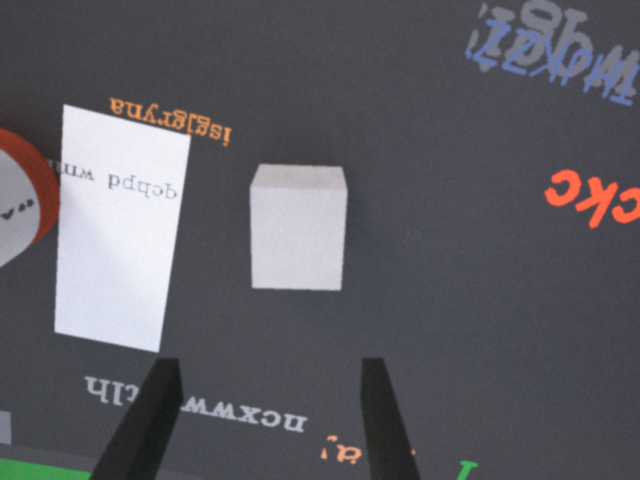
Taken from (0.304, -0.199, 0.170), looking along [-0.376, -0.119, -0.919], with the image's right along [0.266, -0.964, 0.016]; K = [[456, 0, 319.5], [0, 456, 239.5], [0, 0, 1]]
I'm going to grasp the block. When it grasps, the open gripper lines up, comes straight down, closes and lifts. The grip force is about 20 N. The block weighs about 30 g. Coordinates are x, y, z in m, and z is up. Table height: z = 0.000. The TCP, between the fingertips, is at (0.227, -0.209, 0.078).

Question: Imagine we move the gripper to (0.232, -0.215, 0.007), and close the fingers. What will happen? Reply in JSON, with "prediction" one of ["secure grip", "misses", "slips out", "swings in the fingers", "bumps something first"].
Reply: {"prediction": "secure grip"}

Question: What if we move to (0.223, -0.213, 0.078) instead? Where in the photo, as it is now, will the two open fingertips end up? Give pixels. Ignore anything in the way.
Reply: (192, 392) and (369, 391)
